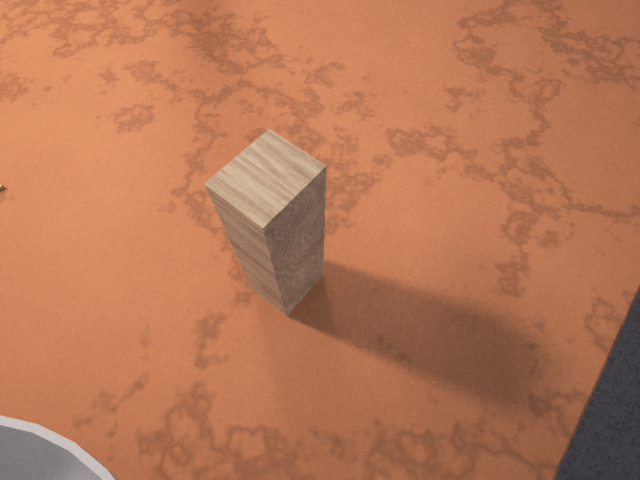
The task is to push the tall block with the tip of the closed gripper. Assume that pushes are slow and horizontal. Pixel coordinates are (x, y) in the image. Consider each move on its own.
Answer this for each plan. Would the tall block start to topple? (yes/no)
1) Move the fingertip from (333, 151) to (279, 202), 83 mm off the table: yes
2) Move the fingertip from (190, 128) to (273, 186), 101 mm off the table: yes
